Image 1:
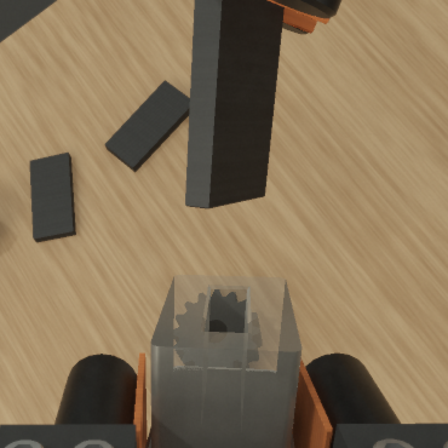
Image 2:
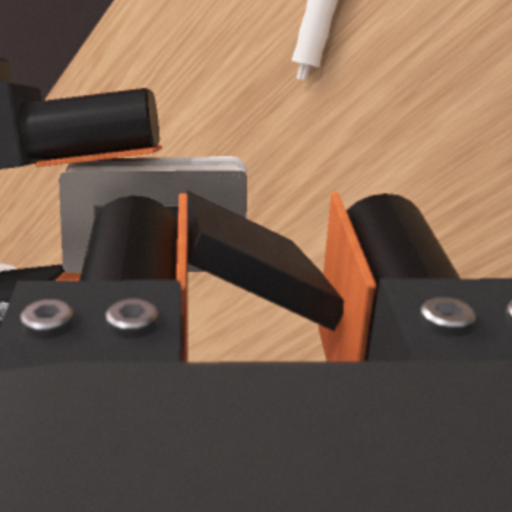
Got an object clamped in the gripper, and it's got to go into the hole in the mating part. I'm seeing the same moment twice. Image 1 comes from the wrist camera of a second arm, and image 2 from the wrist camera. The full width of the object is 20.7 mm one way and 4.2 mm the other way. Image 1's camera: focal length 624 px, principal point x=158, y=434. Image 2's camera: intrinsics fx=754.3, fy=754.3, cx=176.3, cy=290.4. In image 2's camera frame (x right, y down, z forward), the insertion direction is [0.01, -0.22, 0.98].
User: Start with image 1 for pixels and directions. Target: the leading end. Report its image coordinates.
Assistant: x=227, y=201
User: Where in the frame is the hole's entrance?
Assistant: x=227, y=306
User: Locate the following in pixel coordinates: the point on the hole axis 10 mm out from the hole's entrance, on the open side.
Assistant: x=231, y=240
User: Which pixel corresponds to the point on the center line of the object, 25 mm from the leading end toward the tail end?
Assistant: x=241, y=22
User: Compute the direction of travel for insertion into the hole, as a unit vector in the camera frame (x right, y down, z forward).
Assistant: [0.00, 0.87, 0.48]
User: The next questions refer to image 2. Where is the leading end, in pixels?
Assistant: x=235, y=225
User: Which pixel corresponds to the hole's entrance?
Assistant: x=153, y=222
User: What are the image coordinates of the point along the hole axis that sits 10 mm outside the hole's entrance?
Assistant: x=151, y=229
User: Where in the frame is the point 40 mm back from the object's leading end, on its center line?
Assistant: x=265, y=277
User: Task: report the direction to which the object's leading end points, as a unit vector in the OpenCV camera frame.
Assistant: [-0.02, -0.25, 0.97]
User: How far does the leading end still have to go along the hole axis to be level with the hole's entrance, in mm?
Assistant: 13 mm
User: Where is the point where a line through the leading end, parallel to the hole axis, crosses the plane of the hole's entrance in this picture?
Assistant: x=230, y=216
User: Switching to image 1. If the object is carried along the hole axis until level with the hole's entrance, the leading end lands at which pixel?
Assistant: x=223, y=280
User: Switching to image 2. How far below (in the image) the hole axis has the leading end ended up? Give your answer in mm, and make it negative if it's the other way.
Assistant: -1
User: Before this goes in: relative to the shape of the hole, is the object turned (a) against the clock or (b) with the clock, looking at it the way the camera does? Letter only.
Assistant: b
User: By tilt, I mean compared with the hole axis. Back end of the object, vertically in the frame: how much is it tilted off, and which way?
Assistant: 1.5°, down
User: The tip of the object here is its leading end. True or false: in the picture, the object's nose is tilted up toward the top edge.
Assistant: True
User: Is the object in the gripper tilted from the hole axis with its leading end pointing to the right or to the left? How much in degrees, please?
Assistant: Left, 1.6°
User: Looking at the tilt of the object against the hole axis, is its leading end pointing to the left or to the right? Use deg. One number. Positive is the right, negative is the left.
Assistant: -1.6
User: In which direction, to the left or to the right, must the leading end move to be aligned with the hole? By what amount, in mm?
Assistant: Left, 15 mm
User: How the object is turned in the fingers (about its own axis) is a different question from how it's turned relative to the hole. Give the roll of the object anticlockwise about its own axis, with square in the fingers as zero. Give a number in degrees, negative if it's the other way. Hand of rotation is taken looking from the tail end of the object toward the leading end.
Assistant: -26.3
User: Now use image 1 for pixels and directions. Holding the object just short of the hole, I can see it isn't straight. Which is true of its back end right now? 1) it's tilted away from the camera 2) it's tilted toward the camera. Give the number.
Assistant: 1
